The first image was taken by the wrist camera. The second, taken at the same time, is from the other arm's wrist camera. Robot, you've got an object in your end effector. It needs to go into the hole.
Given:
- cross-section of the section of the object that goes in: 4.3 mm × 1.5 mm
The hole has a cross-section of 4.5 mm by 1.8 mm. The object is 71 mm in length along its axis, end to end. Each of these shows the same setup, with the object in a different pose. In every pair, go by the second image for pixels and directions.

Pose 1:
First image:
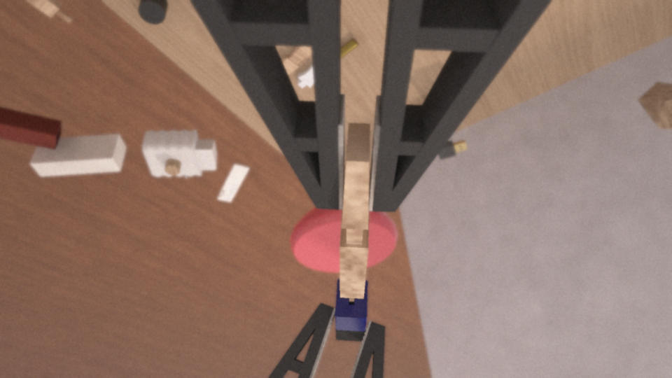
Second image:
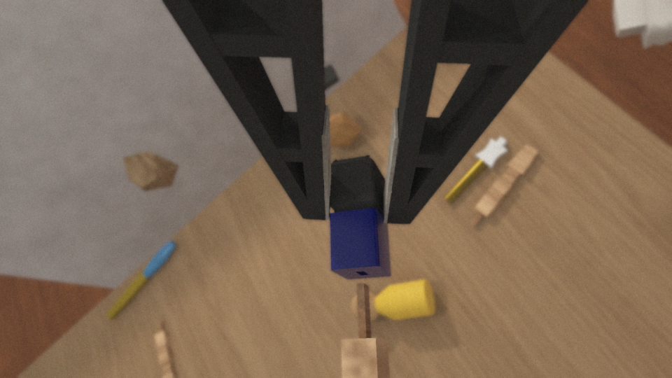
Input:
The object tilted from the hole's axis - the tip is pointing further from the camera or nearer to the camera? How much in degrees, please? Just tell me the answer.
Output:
0 deg
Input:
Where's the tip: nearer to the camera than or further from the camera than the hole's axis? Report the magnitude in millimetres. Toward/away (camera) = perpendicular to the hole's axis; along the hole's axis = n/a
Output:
0.0 mm
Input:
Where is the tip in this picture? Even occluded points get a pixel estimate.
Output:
[362, 284]
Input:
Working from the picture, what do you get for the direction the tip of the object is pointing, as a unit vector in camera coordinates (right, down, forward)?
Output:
[-0.03, -0.94, 0.35]
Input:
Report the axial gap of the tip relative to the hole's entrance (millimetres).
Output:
2.3

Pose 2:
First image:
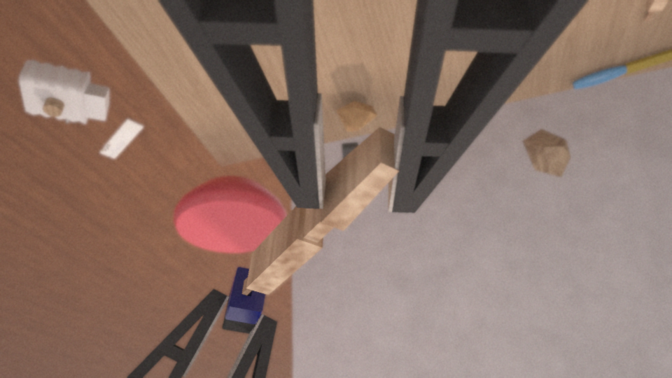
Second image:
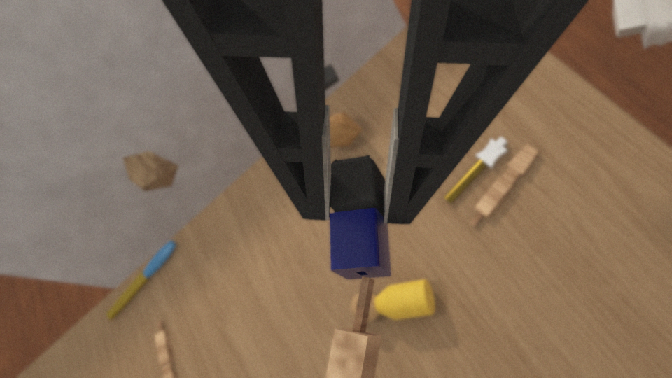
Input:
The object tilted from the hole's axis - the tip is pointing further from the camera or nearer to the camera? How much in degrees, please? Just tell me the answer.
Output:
8 deg nearer
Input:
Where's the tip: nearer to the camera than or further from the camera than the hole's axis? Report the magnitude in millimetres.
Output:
0.8 mm nearer
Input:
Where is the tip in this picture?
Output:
[368, 277]
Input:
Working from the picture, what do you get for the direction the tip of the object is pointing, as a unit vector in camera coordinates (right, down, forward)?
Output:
[0.19, -0.96, 0.20]
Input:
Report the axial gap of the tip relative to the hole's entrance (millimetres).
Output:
1.1

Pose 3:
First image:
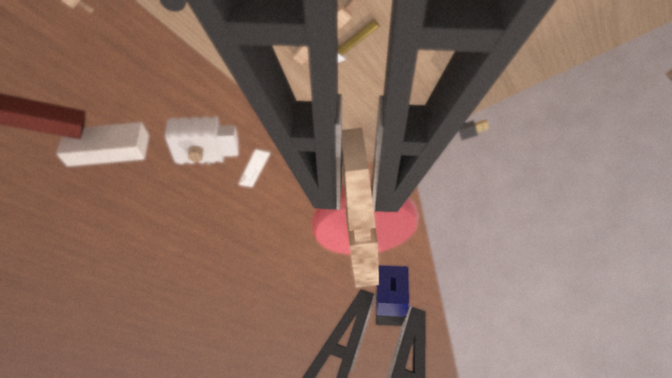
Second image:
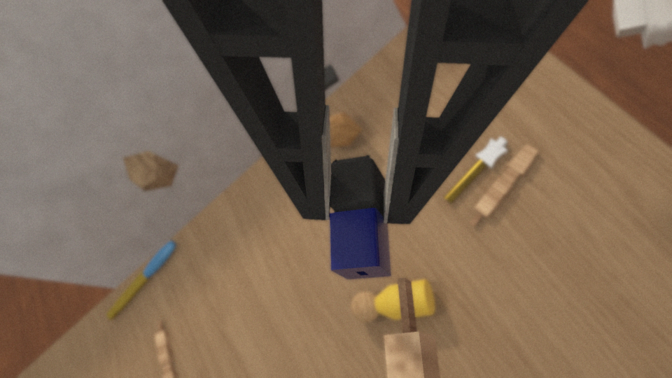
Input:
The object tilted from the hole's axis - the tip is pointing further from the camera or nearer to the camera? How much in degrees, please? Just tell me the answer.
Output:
3 deg further
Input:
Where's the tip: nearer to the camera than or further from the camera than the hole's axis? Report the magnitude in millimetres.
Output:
1.7 mm nearer
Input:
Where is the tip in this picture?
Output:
[404, 279]
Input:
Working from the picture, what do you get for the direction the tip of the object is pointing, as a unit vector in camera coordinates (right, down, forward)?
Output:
[-0.05, -0.91, 0.40]
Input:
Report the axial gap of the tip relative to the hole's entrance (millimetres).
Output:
1.9
